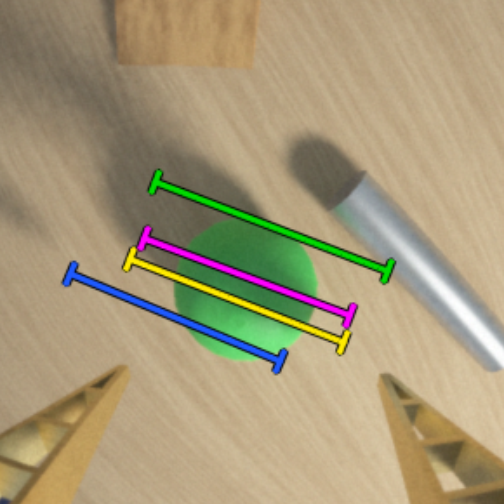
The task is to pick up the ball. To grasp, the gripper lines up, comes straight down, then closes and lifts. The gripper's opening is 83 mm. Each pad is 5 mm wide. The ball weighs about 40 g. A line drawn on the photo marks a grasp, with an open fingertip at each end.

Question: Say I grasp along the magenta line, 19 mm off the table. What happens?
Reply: It's held firmly, and lifts cleanly.
